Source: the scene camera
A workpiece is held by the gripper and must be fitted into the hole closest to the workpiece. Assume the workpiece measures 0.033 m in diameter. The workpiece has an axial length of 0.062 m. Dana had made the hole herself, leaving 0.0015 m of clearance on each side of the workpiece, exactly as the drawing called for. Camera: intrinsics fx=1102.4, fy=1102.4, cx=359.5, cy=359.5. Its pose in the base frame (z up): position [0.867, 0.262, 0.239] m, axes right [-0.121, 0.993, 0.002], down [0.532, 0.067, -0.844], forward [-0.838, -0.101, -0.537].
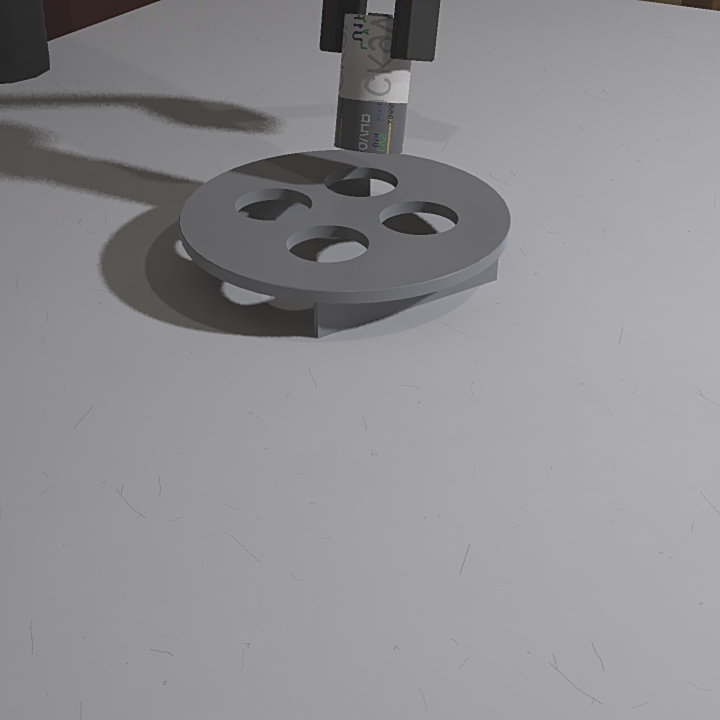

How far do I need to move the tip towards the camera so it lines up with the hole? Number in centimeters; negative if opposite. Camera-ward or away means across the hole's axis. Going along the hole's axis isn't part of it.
0.28
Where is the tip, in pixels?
[368, 149]
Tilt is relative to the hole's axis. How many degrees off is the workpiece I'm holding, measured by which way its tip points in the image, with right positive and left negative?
-5°
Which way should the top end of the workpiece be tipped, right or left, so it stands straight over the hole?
It should be tipped left.
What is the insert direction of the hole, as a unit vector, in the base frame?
[0.00, 0.00, -1.00]
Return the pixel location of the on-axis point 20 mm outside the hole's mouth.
[361, 142]
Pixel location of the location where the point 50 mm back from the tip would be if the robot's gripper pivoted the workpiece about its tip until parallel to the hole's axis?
[368, 45]
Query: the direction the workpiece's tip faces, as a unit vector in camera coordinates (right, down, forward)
[-0.09, 0.96, 0.28]
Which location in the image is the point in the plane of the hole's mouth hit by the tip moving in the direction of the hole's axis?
[368, 179]
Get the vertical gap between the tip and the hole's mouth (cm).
1.54 cm
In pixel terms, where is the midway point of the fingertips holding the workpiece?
[375, 56]
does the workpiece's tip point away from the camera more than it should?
no
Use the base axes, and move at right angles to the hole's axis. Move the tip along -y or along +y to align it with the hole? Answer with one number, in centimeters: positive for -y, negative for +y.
0.31
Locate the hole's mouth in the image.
[361, 181]
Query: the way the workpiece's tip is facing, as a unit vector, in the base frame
[0.28, -0.05, -0.96]
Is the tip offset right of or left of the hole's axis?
Right
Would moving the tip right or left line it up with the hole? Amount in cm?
Left, 0.34 cm
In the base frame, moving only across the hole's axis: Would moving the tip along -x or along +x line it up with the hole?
+x
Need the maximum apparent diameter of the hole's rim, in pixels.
74 px
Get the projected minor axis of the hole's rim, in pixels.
29 px
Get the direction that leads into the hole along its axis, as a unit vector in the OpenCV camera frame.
[0.00, 0.84, 0.54]
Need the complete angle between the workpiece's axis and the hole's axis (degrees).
17°
